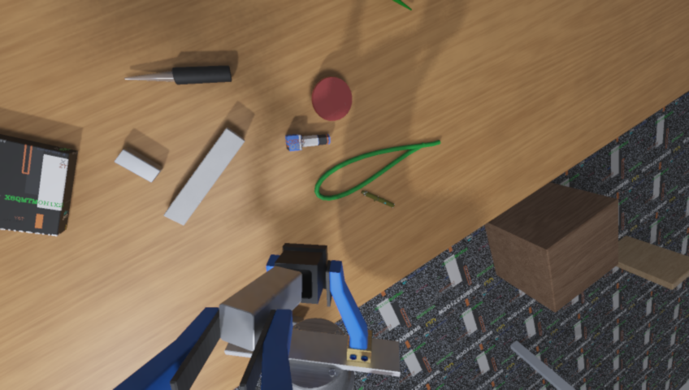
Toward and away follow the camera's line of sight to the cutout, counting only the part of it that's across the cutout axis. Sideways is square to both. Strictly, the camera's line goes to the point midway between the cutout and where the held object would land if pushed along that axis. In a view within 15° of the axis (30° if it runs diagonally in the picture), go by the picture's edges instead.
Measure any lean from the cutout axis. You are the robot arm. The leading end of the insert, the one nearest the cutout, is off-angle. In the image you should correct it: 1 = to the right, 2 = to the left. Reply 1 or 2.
2
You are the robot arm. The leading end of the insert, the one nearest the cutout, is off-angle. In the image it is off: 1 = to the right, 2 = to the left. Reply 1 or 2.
1
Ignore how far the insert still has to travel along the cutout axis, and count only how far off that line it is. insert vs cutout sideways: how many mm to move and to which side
4 mm, right
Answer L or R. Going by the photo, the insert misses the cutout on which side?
L
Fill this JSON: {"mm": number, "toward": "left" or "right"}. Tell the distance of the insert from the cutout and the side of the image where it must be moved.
{"mm": 4, "toward": "right"}
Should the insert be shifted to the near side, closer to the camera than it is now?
No
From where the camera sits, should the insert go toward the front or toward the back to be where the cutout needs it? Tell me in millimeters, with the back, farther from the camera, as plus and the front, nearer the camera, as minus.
+5 mm
